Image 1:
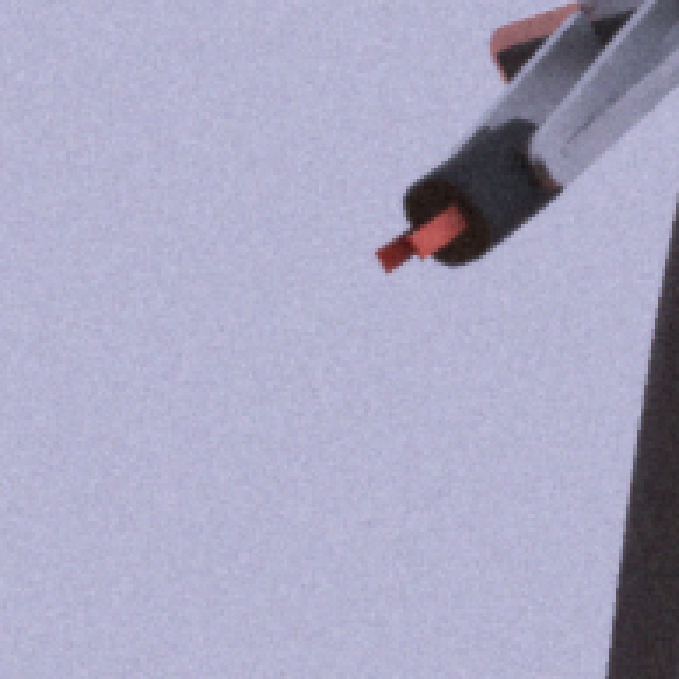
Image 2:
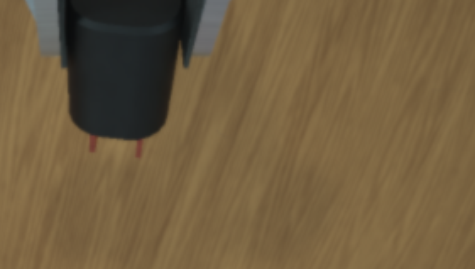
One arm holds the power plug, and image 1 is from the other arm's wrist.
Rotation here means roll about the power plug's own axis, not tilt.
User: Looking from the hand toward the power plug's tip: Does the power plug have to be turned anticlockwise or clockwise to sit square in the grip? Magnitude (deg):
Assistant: anticlockwise, 9°
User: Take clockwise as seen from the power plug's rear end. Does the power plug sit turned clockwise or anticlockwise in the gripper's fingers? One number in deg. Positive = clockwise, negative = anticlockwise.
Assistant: 9
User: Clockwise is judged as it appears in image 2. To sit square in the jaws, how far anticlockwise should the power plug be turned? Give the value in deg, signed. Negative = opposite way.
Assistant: 9
